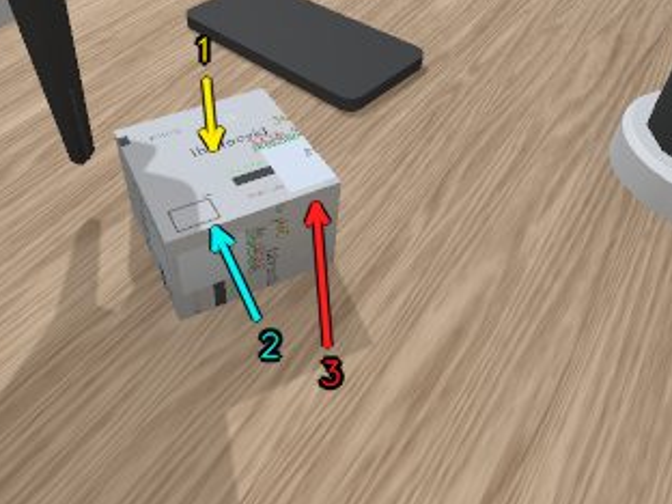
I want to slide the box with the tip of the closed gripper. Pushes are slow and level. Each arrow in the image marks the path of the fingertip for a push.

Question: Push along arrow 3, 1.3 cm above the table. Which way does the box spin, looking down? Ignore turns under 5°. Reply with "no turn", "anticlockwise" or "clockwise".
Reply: anticlockwise
